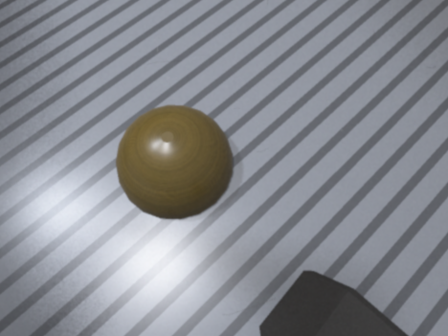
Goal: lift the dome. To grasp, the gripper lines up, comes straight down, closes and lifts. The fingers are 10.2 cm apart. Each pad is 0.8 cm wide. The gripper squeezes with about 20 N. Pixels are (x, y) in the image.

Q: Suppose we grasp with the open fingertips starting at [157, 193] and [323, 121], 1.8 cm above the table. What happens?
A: A finger hits the dome on the way in.
